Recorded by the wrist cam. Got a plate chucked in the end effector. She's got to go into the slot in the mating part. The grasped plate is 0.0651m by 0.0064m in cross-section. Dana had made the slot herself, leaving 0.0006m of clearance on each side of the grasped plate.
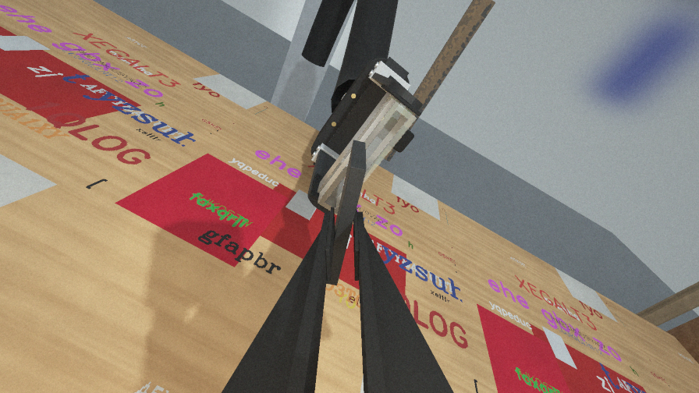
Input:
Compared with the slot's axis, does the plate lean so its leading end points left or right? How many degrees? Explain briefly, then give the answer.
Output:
Leading end at (347, 195)
30 mm back along its center line: (343, 224)
If it were straight, that would be at (346, 221)
The difference has a component of 2.3 px left
At about 2.1 px/mm, that's 2.3 / 2.1 = 1.1 mm
Its back end leans asin(1.1 / 30) = 2° that way, so its leading end points right
=> 2° right
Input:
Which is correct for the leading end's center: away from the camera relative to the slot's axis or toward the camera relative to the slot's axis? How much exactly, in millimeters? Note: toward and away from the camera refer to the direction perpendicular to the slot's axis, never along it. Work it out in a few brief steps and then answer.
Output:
Leading end at (347, 195), slot at (363, 163)
Gap along the axis ≈ 6.5 mm
Pushed straight in, it lands at (347, 190)
Its miss has a component of 26.3 px away from the camera
Scale that way ≈ 1.6 px/mm
Offset = 26.3 / 1.6 = 16.4 mm
=> 16.4 mm away
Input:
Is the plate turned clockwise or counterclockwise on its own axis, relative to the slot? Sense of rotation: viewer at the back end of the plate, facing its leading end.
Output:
counterclockwise
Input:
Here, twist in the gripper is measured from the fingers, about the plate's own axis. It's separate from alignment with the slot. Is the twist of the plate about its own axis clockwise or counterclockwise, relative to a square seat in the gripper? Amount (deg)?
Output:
12° clockwise
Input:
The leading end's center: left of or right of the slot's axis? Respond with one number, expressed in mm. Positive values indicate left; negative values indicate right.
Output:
10.0
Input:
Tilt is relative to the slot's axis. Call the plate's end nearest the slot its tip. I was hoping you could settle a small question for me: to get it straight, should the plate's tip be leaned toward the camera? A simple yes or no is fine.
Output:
No
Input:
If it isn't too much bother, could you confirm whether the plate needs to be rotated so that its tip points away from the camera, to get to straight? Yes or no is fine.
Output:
Yes
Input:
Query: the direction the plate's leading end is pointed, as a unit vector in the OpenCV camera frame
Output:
[0.05, -0.46, 0.89]
